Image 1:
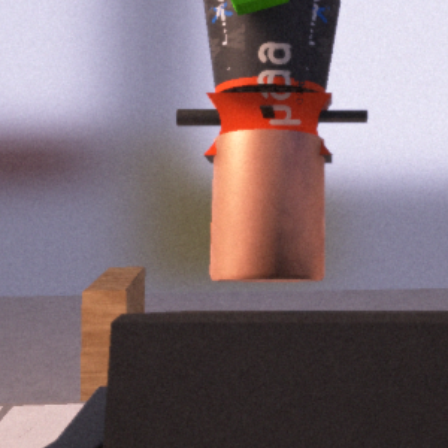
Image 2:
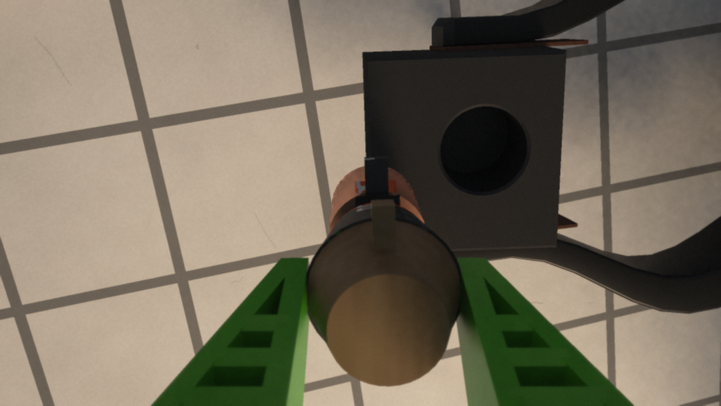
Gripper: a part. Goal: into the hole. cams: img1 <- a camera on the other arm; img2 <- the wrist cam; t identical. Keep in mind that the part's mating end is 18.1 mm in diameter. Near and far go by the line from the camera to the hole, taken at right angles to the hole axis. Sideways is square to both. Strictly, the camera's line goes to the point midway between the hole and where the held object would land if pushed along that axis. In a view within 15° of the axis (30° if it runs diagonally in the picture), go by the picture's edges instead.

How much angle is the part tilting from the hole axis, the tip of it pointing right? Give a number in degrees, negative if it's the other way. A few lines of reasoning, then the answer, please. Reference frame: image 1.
Tip at [267, 280]
30 mm back along its center line: [270, 96]
If it were straight, that would be at [270, 96]
The difference has a component of 0.0 px left
At about 5.99 px/mm, that's 0.0 / 5.99 = 0.0 mm
Its back end leans asin(0.0 / 30) = 0° that way
Answer: 0
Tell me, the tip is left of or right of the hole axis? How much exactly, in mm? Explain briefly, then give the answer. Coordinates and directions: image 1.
Tip at [267, 280], hole at [333, 312]
Gap along the axis ≈ 4.6 mm
Pushed straight in, it lands at [267, 310]
Its miss has a component of 65.7 px left
Scale that way ≈ 7.09 px/mm
Offset = 65.7 / 7.09 = 9.3 mm
Answer: left, 9.3 mm
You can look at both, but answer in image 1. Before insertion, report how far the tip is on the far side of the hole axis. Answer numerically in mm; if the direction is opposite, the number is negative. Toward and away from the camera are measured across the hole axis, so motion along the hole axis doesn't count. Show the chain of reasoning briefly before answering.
Image 1: tip at [267, 280], hole at [333, 312]
Image 2: tip at [373, 204], hole at [484, 150]
Let g be the gap along the axis, d the offset away from image 1's camera, and s the offset to the right in image 1
s ≈ -9.3 mm
In image 1 it looks 4.8 mm out along the axis: 1.0 g + 0.01 d = 4.8
In image 2 it looks -24.9 mm across the axis (right is positive): -0.75 d + 0.66 s = -24.9
Solving: g = 4.5 mm, d = 25.0 mm
Answer: +25.0
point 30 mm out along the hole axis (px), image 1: [332, 82]
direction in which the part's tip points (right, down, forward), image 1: [0.00, 0.97, -0.24]
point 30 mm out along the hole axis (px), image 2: [517, 184]
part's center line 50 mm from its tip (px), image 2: [384, 302]
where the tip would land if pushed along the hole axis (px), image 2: [373, 199]
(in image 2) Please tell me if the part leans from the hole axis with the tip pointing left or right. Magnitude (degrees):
0°
